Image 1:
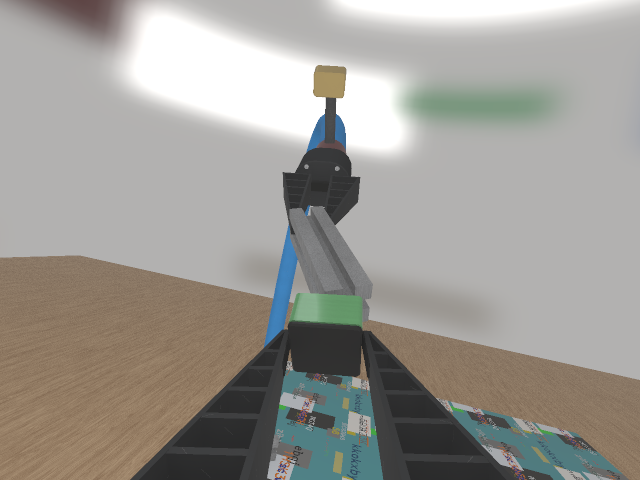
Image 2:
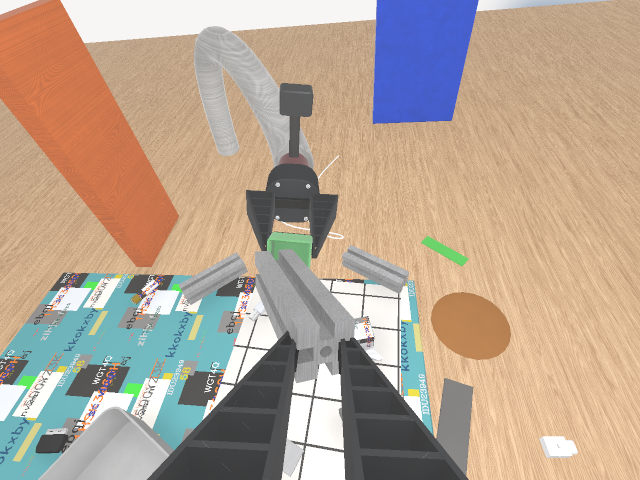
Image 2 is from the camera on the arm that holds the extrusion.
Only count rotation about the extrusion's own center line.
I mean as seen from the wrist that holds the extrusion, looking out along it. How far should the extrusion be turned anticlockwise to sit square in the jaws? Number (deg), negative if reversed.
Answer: 0

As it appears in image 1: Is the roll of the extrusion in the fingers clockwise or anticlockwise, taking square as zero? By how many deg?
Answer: 0 deg
